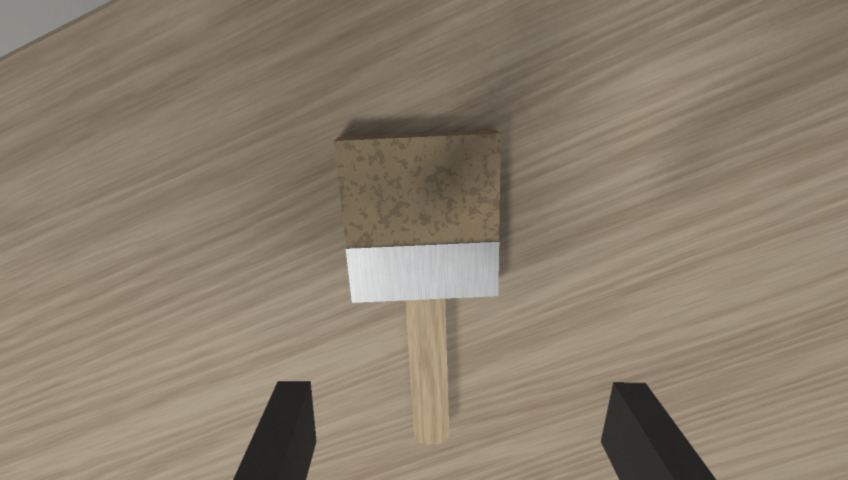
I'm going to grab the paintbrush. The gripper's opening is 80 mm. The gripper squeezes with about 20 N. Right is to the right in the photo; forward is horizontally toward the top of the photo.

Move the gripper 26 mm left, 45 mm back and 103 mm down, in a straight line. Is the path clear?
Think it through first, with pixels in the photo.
Path of the gripper's tip: [460, 410] to [391, 336]
Height above the table: 90 mm to -14 mm
After 101 mm, a finger hits the table at [476, 357].
Answer: No
